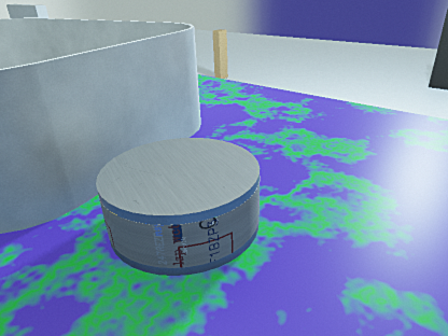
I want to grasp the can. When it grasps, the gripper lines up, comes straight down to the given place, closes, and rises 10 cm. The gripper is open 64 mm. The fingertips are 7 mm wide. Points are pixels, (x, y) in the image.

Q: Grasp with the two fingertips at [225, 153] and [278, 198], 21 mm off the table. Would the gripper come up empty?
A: Yes
